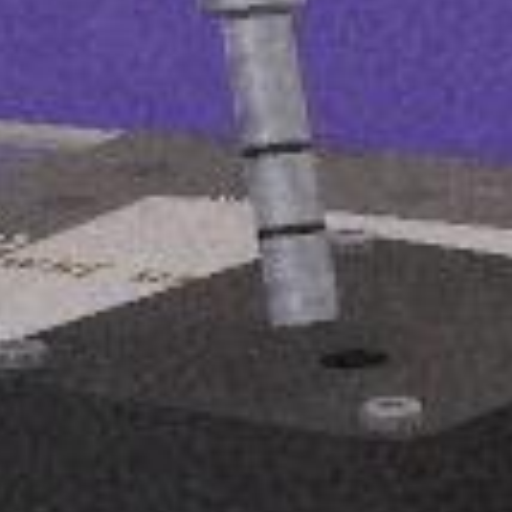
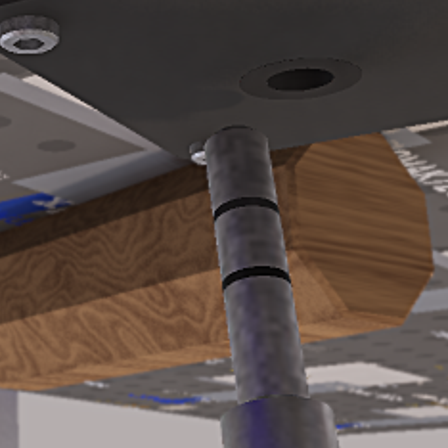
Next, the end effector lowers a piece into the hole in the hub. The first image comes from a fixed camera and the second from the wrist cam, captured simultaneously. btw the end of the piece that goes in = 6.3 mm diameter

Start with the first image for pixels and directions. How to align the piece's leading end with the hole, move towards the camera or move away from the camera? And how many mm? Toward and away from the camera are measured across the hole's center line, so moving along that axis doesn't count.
away, 6.5 mm
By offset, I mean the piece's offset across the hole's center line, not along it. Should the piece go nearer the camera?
No
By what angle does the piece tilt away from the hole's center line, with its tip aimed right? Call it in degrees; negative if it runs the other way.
5
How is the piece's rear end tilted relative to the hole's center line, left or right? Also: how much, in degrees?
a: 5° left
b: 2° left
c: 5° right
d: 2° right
a
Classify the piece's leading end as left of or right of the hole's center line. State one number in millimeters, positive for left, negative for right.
4.0
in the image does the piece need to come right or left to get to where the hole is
right
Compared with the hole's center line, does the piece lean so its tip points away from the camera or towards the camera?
towards
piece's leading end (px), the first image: [308, 332]
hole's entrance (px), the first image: [354, 359]
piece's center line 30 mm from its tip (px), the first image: [253, 9]
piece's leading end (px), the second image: [234, 137]
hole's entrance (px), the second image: [299, 79]
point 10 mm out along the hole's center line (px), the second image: [309, 175]
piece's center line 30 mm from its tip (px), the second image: [276, 418]
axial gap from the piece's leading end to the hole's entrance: 4.5 mm
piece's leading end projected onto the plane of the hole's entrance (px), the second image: [231, 96]
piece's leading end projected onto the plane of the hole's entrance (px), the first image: [312, 379]
